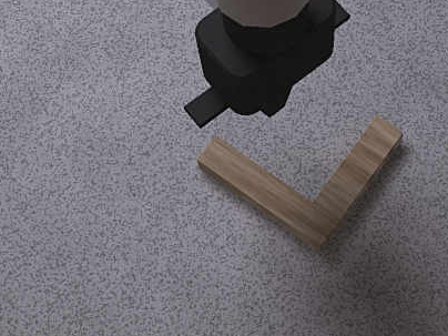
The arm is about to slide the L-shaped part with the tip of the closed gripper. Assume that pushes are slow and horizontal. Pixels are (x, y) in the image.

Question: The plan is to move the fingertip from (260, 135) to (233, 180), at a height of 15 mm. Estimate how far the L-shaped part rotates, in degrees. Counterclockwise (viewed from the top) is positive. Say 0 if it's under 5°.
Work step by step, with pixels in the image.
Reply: In the image, it goes mostly down.
The center of mass is at (306, 183).
The push's line passes left of the center of mass.
Pushing down, left of the center of mass, turns it counterclockwise.
Answer: 20
